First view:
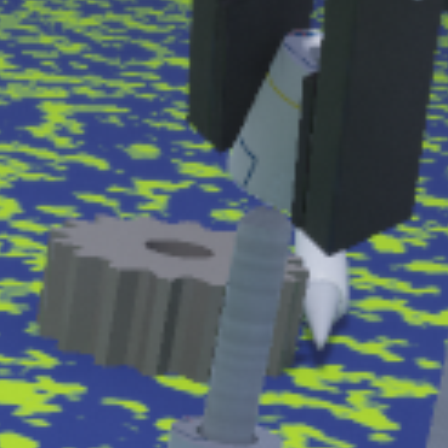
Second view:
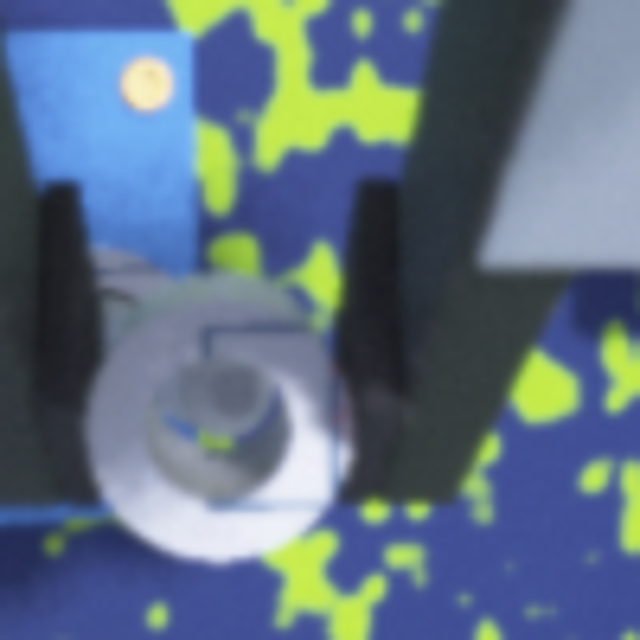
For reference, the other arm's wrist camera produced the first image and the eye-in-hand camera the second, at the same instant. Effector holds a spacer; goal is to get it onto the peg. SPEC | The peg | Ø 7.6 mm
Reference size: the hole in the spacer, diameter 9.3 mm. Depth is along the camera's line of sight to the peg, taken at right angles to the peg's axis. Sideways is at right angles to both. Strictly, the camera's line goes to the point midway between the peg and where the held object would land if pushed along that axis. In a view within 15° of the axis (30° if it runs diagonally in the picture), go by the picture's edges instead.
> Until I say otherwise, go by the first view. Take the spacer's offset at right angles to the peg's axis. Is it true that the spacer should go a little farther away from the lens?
Yes
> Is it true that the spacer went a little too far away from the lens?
No
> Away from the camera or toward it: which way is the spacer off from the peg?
toward
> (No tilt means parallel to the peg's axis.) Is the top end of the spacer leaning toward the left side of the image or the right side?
Right side
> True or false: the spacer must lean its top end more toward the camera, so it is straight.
False
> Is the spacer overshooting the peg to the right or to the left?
right
